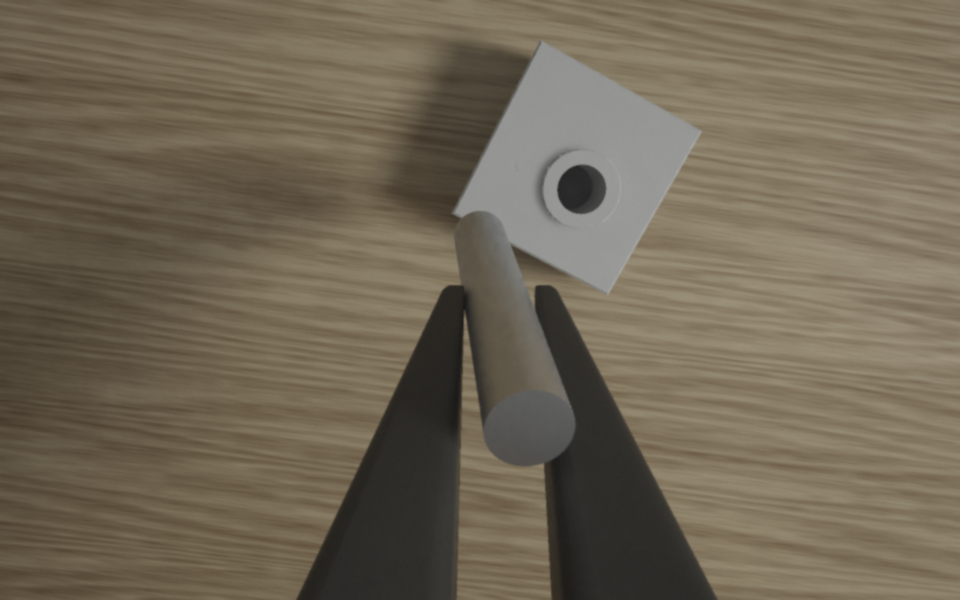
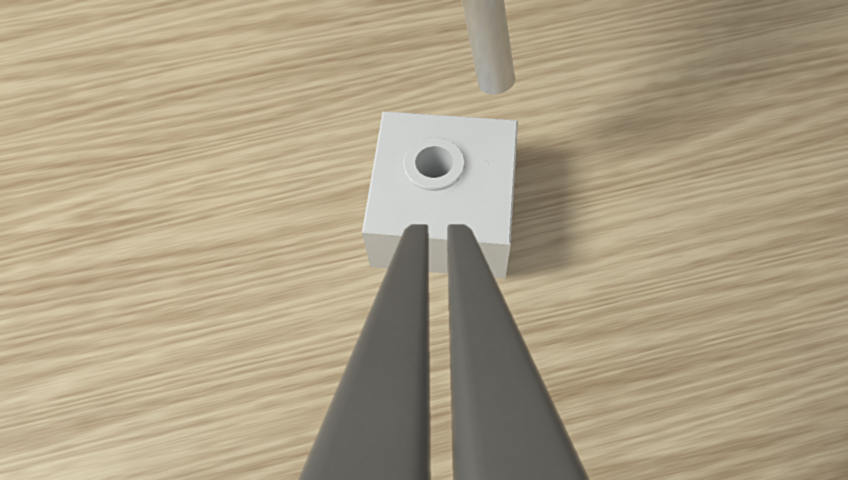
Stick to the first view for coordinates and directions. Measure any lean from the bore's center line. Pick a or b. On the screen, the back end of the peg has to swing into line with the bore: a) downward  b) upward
b

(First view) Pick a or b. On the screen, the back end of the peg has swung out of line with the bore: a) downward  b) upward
a

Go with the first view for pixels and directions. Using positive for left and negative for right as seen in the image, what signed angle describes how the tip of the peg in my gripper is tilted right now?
5.5°

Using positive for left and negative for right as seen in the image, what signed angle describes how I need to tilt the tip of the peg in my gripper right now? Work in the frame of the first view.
-5.5°

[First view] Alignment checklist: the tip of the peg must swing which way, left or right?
right

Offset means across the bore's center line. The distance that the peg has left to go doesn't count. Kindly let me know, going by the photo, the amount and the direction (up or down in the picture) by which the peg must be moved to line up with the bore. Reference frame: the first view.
Up, 12.0 mm

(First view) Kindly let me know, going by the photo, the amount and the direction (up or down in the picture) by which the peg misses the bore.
Down, 12.0 mm

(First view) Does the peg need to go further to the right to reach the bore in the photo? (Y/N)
Y

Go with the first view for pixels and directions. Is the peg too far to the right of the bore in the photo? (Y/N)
N
